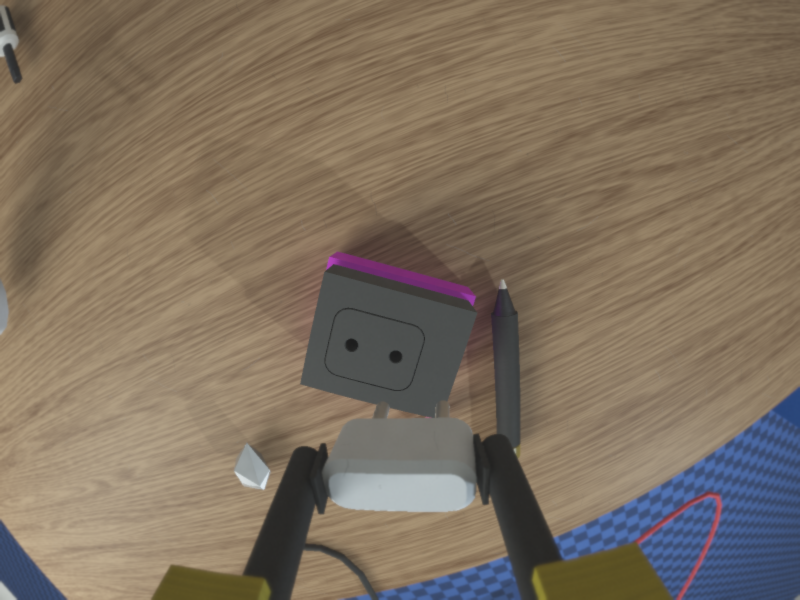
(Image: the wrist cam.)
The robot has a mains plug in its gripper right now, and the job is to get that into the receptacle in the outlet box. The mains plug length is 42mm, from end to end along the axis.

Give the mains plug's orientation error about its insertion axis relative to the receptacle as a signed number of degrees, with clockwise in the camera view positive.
-19.6°

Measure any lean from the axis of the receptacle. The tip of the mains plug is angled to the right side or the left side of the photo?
It is angled to the right side.

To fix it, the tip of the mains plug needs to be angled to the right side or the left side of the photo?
It needs to be angled to the left side.

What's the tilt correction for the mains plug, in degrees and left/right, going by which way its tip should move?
6.4° left

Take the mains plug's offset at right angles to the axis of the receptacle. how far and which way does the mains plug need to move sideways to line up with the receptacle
15.3 mm left

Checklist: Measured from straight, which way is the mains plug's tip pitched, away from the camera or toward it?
The tip is pitched 1.7° toward the camera.

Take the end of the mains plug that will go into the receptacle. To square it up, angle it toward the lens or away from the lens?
Away from the lens

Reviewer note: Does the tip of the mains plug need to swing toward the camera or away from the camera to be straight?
The tip needs to swing 1.7° away from the camera.

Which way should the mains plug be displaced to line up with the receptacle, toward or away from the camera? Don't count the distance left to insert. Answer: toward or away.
toward
